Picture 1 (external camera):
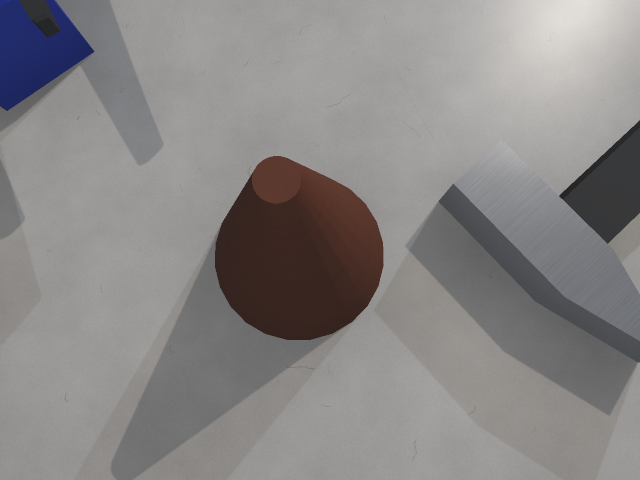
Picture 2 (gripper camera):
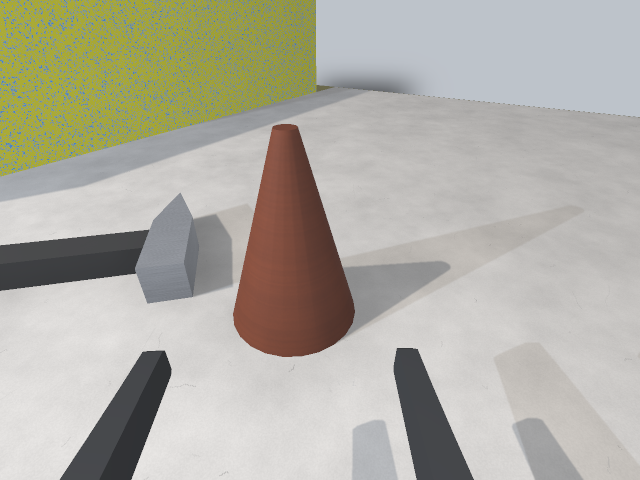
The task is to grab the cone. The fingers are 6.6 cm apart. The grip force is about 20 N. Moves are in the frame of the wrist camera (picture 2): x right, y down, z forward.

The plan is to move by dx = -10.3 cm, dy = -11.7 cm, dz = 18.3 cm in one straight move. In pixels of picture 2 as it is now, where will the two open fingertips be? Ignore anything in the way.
(142, 140) and (222, 140)

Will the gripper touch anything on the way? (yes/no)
yes

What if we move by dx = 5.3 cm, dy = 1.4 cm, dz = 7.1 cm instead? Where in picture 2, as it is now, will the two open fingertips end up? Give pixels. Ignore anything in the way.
(338, 337) and (470, 336)

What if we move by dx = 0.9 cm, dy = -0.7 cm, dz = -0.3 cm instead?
(195, 339) and (429, 336)

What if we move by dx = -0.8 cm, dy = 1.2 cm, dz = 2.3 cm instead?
(175, 371) and (359, 369)

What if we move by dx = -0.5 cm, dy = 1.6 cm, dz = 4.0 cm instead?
(200, 363) and (362, 361)

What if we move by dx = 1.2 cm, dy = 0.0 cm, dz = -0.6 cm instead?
(204, 367) and (444, 364)

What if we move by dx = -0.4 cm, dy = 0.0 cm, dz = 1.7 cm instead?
(179, 342) and (373, 340)

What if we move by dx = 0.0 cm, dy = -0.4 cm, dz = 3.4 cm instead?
(207, 319) and (375, 318)

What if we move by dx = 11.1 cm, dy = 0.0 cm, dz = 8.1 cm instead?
(447, 306) and (571, 305)
